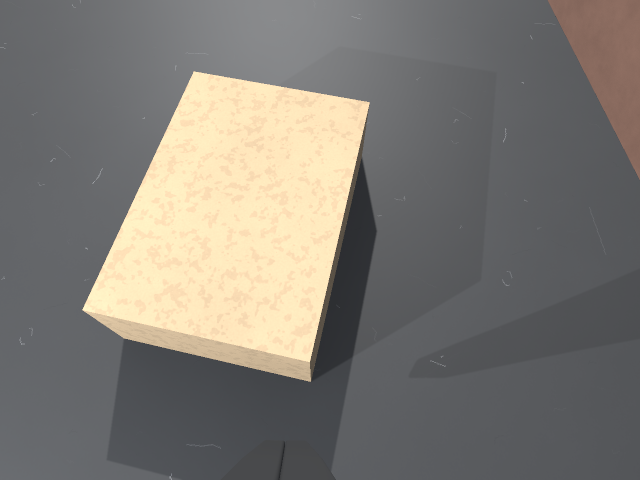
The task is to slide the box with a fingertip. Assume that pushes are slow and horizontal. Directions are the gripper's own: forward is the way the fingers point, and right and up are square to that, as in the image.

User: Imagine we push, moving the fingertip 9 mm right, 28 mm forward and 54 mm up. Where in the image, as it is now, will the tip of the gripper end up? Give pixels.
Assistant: (316, 271)

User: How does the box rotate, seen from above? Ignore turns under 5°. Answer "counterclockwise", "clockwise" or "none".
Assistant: counterclockwise

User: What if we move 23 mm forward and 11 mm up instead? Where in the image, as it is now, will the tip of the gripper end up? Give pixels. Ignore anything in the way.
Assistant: (289, 388)
